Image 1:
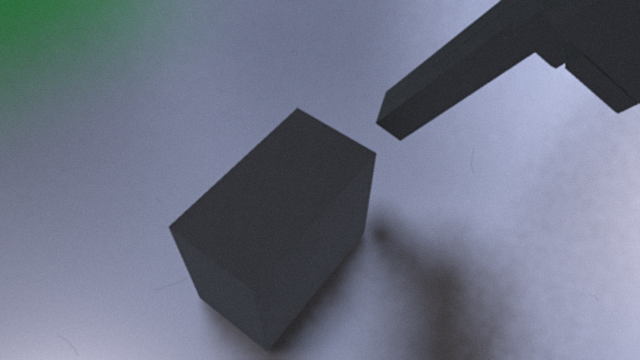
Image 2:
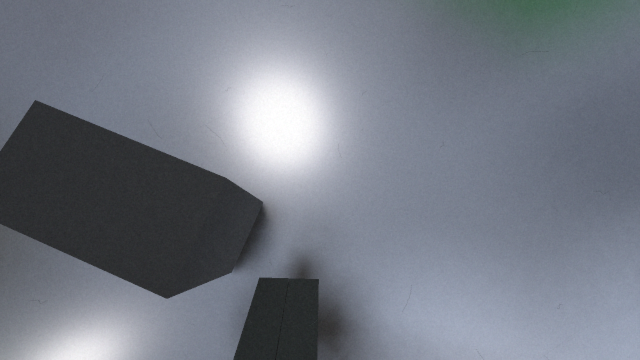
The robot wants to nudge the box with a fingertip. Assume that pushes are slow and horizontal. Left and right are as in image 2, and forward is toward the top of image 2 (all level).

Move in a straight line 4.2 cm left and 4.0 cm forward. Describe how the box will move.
It slides, and turns counterclockwise by about 20° (seen from above).

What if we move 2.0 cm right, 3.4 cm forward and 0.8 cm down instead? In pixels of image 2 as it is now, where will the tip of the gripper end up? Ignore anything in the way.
(344, 199)
